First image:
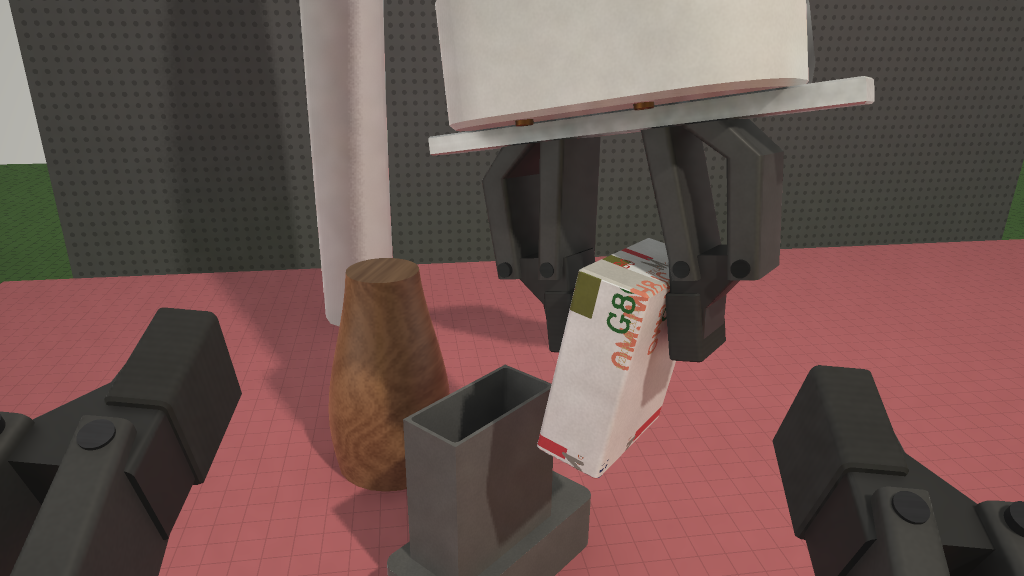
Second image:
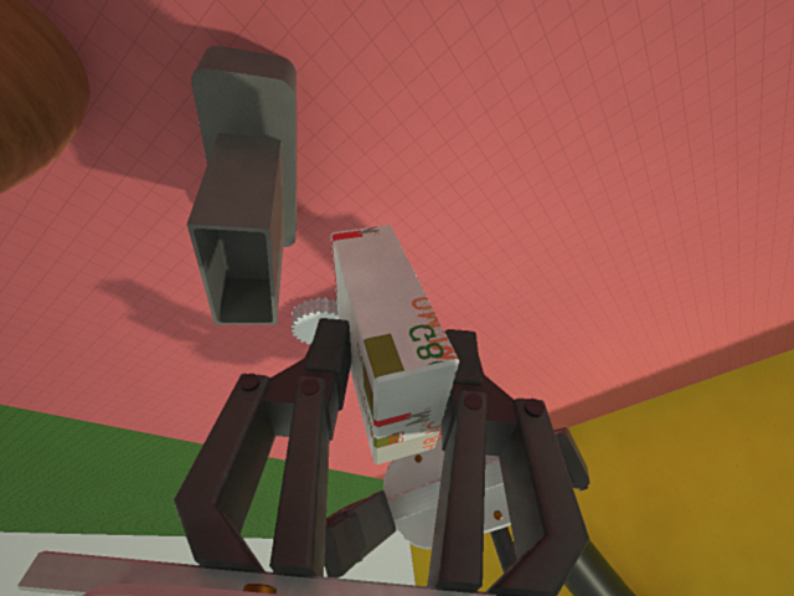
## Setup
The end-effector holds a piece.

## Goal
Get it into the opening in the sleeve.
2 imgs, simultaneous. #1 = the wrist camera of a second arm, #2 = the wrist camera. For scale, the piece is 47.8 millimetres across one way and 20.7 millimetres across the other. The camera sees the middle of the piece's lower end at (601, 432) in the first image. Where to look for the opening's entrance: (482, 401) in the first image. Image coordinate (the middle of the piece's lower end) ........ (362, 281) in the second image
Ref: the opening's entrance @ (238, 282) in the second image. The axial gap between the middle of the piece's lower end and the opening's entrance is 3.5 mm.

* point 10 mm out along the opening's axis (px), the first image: (482, 375)
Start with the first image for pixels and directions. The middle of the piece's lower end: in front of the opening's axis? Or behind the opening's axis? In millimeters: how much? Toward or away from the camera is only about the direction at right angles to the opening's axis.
in front, 21.6 mm
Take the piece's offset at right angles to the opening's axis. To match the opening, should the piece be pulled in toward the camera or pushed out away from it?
Pushed out
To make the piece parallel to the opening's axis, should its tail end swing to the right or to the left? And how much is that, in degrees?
left, 10°
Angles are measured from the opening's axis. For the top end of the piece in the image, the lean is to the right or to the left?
right
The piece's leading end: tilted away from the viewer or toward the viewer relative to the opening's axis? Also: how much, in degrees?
0°
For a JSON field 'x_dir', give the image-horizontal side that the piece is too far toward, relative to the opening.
right
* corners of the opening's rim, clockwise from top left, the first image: (409, 419), (505, 366), (550, 385), (455, 443)
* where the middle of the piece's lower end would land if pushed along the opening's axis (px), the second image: (362, 274)
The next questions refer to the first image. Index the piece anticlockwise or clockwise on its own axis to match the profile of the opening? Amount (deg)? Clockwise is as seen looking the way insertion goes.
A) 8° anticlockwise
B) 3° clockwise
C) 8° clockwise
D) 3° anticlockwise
C
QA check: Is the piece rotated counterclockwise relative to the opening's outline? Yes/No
Yes
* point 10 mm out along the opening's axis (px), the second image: (235, 303)
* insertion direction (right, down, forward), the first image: [-0.01, 0.93, 0.37]
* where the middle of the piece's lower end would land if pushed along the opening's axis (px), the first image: (600, 441)
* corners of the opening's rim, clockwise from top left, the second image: (192, 227), (265, 232), (273, 322), (217, 322)
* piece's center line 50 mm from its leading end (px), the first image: (641, 286)
